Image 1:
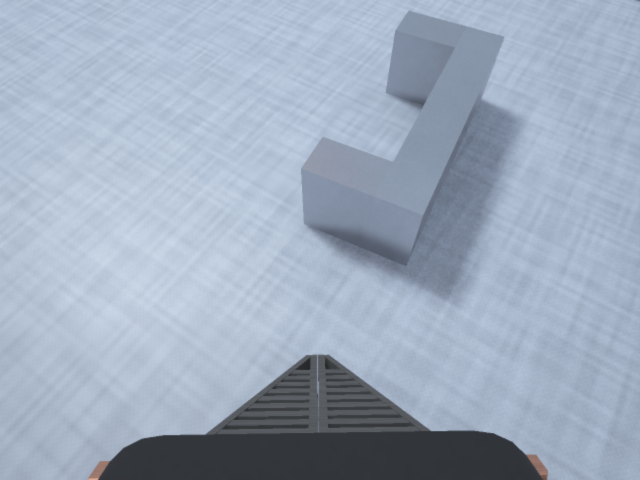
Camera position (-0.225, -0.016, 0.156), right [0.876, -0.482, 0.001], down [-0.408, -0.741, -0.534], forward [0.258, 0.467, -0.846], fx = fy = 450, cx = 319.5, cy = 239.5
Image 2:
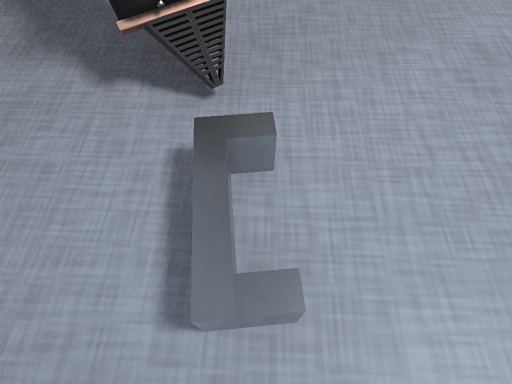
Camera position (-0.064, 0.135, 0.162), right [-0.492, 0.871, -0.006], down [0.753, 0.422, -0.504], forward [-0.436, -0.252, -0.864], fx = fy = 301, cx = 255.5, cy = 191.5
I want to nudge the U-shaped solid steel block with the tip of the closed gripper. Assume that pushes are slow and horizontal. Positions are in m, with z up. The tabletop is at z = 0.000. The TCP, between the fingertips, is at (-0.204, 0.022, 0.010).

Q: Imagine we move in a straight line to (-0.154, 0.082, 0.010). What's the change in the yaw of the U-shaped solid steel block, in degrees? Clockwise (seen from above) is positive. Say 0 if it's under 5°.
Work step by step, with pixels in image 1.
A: The push goes from (317, 365) to (354, 182).
In image 1, it goes mostly up.
The center of mass is at (421, 132). Projected to the push's height, it's at (418, 143).
The push's line passes left of the center of mass.
Pushing up, left of the center of mass, turns it clockwise.
Answer: 9
